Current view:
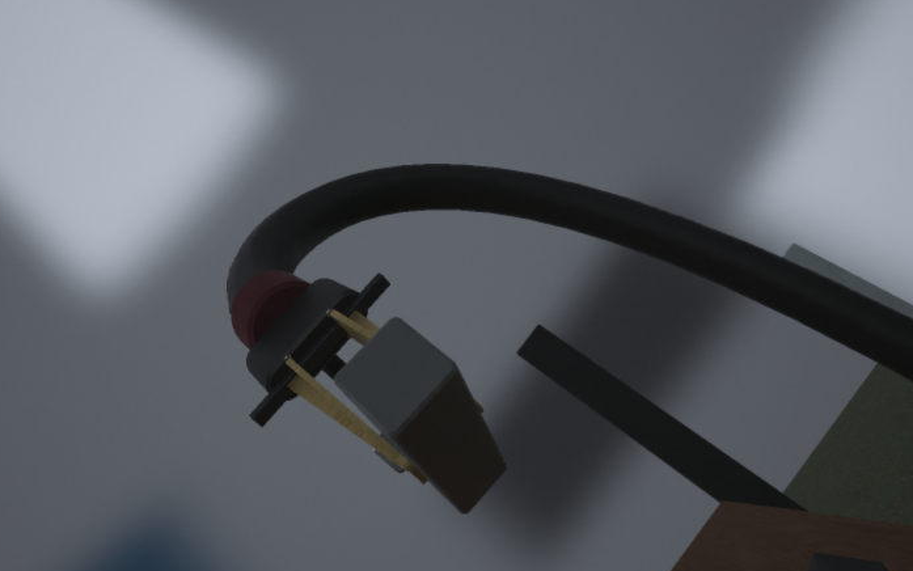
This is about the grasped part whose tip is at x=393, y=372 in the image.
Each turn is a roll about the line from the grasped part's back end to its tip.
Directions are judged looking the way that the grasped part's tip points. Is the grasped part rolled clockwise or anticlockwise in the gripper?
Anticlockwise
